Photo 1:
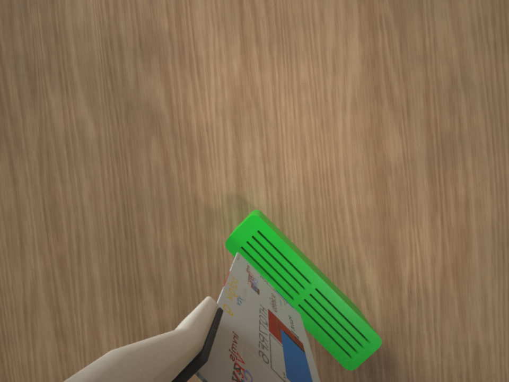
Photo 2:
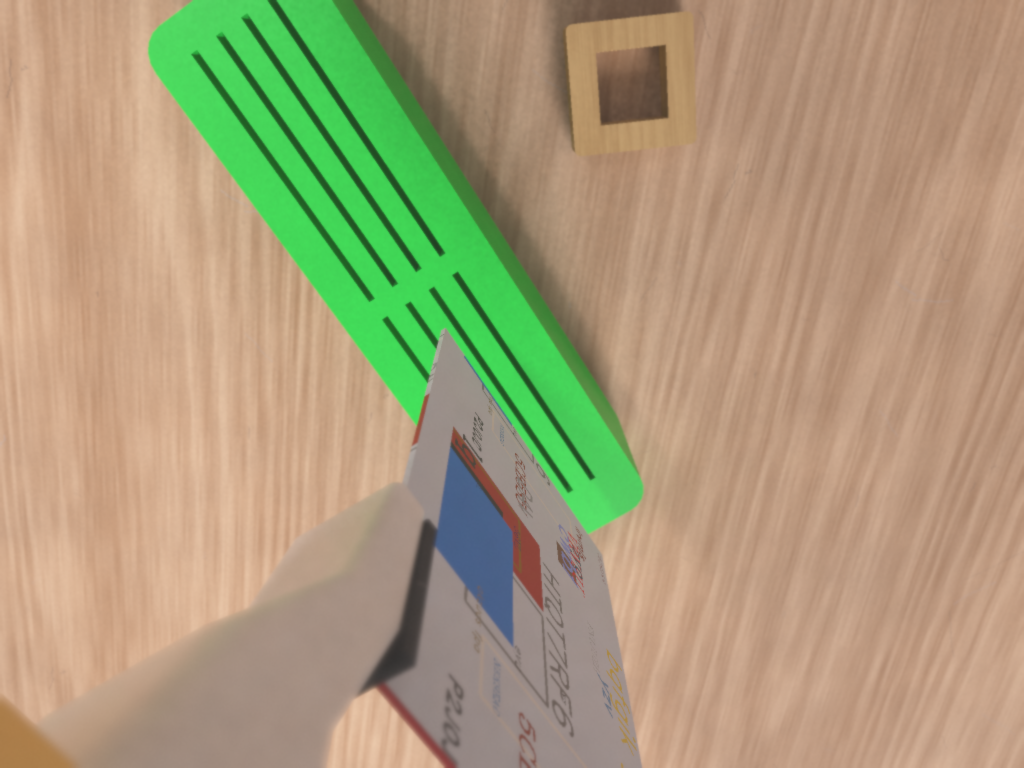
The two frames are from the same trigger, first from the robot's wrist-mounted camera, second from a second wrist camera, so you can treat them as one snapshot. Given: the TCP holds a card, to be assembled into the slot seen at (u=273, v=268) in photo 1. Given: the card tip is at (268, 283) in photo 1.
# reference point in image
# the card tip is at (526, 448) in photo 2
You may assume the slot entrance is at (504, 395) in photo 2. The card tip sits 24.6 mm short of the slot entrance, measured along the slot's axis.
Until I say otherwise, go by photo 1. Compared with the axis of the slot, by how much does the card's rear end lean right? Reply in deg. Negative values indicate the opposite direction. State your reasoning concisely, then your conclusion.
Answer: Tip at (268, 283)
50 mm back along its center line: (271, 340)
If it were straight, that would be at (269, 342)
The difference has a component of 2.9 px right
At about 2.61 px/mm, that's 2.9 / 2.61 = 1.1 mm
Its rear end leans asin(1.1 / 50) = 1° that way, so its tip points left
Answer: +1
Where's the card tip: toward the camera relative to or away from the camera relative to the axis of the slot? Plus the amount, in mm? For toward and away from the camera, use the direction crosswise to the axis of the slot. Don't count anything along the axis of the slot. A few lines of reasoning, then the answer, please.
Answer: Photo 1: tip at (268, 283), slot at (273, 268)
Photo 2: tip at (526, 448), slot at (504, 395)
Let g be the gap along the axis, d the offset away from photo 1's camera, and s the offset to the right in photo 1
s ≈ -3.6 mm
In photo 1 it looks 8.6 mm out along the axis: 0.36 g + 0.93 d + 0.03 s = 8.6
In photo 2 it looks 9.9 mm out along the axis: 0.37 g - 0.91 d - 0.21 s = 9.9
Solving: g = 24.5 mm, d = -0.1 mm
Answer: Toward, 0.1 mm
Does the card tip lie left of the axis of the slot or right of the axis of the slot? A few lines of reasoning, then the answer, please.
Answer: Tip at (268, 283), slot at (273, 268)
Gap along the axis ≈ 24.6 mm
Pushed straight in, it lands at (268, 268)
Its miss has a component of 5.0 px left
Scale that way ≈ 1.38 px/mm
Offset = 5.0 / 1.38 = 3.6 mm
Answer: Left
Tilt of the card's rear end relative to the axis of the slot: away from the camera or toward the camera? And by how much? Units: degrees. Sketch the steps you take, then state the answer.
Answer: If it were straight, the card would be seen about 25° from end-on
It's seen about 24° from end-on
Its rear end leans 25 - 24 = 1° toward the camera, so its tip points away from the camera
Answer: Toward, 1°
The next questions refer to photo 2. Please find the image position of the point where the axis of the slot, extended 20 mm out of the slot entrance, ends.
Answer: (506, 434)
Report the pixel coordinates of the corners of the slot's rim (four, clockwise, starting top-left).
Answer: (430, 293), (436, 290), (571, 487), (565, 490)
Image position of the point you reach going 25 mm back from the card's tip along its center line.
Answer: (529, 517)
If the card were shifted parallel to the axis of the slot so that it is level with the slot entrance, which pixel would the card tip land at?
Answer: (521, 398)
